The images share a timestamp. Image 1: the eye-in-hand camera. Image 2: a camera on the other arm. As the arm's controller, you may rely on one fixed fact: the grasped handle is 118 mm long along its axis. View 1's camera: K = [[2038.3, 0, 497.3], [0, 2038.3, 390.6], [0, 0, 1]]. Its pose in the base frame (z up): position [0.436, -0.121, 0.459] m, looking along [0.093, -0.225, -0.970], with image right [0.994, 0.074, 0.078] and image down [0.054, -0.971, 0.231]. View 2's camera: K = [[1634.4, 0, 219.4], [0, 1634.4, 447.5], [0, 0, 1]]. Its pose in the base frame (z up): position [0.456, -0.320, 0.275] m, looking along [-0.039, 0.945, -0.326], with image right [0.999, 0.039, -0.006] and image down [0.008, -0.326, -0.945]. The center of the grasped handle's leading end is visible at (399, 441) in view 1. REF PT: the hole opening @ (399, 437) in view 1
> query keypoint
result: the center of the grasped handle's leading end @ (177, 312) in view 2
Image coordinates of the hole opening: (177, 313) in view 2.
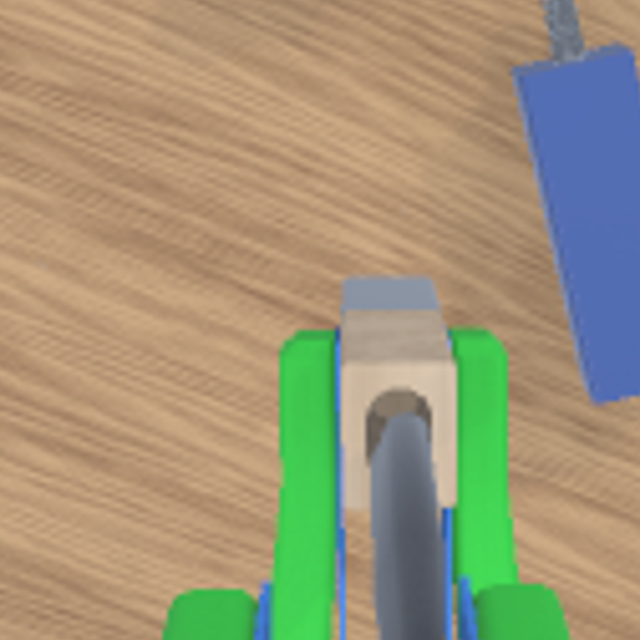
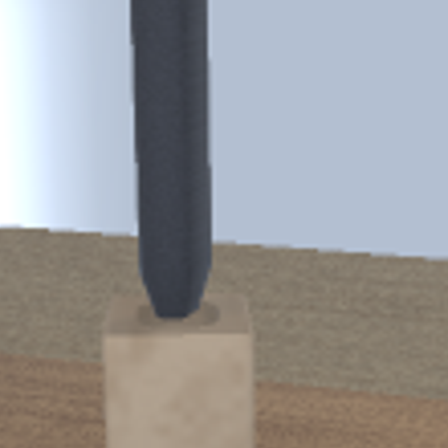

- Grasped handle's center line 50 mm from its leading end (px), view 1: (410, 590)
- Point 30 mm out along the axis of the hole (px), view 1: (407, 507)
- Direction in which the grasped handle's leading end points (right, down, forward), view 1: [-0.07, -0.24, 0.97]
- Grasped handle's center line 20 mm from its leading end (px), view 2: (171, 82)
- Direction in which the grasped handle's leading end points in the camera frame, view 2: [0.02, 0.94, 0.33]
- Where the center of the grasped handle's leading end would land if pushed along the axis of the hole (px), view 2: (177, 314)
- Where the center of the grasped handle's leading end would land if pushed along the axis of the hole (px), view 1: (399, 440)
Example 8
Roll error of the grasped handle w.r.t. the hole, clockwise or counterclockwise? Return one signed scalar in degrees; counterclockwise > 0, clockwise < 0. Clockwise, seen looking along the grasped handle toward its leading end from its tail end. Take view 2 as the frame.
-22
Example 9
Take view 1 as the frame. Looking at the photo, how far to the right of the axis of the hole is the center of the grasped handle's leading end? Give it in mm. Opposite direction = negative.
0.0
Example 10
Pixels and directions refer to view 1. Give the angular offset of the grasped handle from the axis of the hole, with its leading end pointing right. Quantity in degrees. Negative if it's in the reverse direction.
0
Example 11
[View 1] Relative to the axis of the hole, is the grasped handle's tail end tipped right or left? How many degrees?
0°
